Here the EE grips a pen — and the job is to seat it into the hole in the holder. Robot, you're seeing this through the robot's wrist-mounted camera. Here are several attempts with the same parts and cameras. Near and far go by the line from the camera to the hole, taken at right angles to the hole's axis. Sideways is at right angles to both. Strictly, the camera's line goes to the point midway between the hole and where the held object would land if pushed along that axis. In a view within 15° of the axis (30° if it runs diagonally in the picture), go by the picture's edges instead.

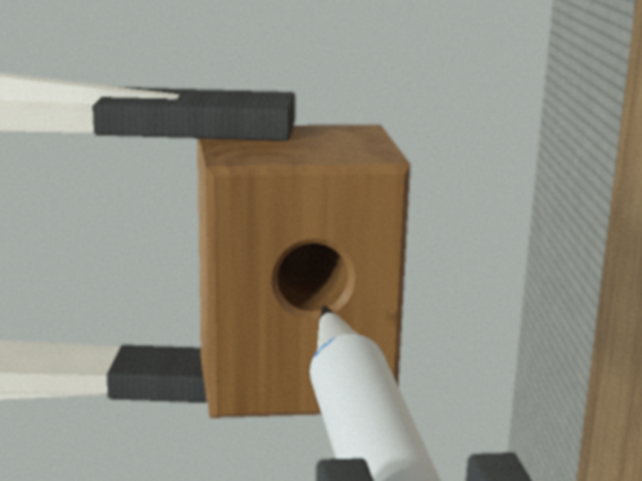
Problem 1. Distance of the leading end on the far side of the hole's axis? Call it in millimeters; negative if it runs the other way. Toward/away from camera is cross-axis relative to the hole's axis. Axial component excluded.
0
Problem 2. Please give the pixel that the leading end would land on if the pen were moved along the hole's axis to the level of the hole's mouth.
(313, 279)

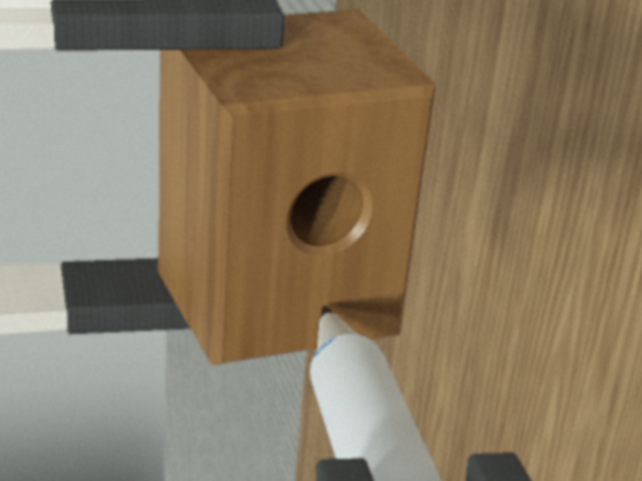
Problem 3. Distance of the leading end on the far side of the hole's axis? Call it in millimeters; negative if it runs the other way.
12
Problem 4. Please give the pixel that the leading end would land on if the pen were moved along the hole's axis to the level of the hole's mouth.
(319, 301)

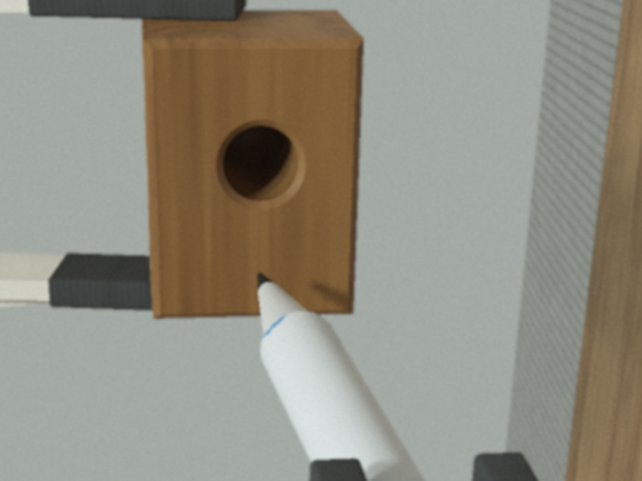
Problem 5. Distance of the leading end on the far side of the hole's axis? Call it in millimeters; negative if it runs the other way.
14
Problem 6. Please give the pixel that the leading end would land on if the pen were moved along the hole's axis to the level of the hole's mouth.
(254, 255)

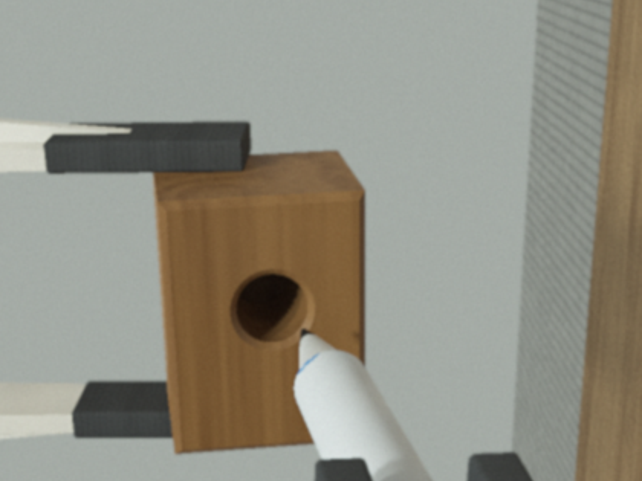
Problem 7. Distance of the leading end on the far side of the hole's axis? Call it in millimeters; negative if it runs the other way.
1
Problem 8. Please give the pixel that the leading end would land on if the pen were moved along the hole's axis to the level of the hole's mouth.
(295, 310)

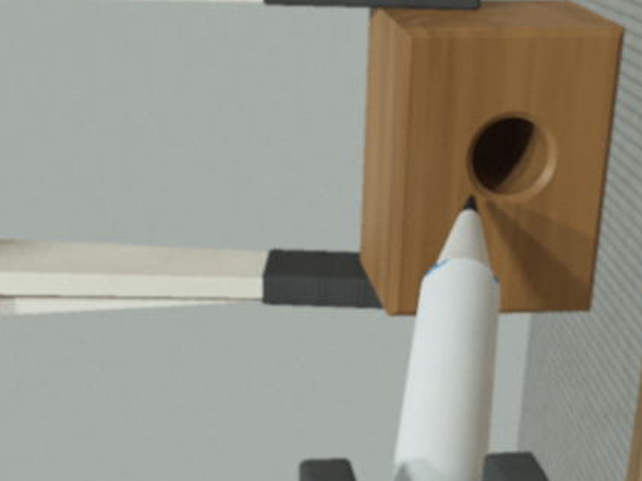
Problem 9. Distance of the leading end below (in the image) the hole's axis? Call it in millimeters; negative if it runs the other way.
5
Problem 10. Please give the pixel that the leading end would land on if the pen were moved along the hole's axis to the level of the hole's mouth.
(465, 190)

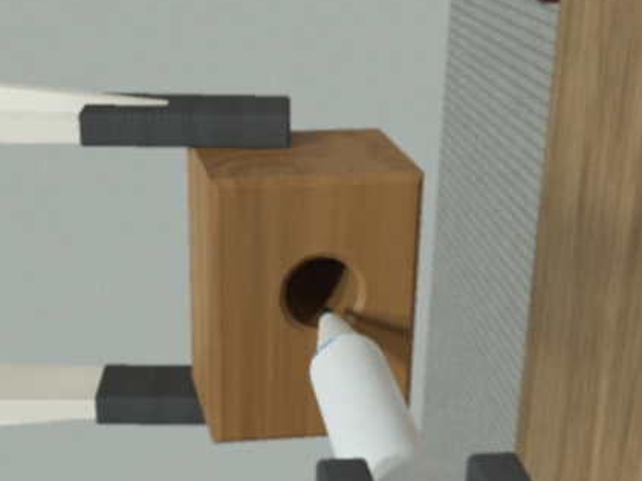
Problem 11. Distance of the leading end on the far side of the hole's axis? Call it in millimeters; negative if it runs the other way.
1
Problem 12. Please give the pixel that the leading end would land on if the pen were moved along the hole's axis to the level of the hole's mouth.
(322, 305)

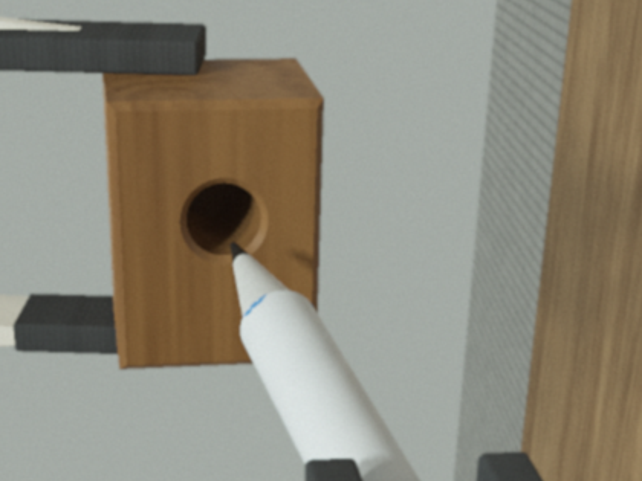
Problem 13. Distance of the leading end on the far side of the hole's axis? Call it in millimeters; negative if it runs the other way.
0
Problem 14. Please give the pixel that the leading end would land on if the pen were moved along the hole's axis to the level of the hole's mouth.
(225, 221)
